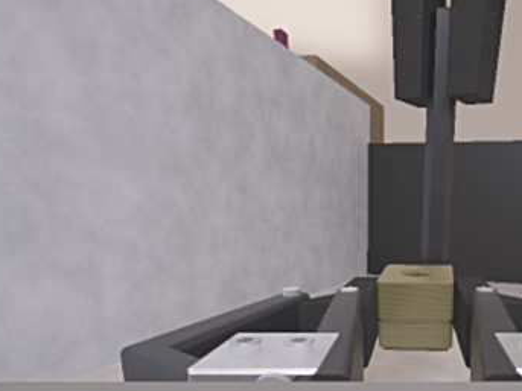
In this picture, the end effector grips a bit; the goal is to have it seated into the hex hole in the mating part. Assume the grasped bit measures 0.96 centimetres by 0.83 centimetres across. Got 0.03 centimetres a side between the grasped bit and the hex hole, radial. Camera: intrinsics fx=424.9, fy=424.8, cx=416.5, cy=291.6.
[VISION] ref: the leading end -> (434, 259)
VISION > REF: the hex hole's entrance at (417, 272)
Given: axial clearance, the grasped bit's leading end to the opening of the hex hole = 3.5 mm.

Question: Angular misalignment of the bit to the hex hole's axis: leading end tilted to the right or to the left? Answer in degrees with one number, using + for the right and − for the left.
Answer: -2
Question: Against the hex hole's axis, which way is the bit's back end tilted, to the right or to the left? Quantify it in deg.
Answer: right, 2°
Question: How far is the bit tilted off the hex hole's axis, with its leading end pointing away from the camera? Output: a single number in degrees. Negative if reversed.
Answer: -1
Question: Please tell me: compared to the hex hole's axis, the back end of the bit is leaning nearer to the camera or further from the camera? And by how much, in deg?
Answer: further, 1°
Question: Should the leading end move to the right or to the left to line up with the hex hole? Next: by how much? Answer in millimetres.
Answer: left, 6.0 mm
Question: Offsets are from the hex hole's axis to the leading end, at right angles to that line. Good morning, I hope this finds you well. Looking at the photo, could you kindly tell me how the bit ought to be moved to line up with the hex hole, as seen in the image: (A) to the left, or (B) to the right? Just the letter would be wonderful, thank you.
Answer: A
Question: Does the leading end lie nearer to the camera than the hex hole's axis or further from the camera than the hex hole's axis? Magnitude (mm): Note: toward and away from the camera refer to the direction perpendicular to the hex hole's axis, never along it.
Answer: Can't tell exactly from this view: probably between 4.0 mm further and 14.0 mm further. I'd look again from closer, or from another side.
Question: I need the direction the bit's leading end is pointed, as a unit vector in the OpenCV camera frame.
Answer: [-0.03, 0.97, 0.24]
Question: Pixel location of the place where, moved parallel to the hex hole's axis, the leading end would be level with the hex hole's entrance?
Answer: (434, 268)
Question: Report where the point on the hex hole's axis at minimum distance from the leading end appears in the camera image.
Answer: (417, 262)
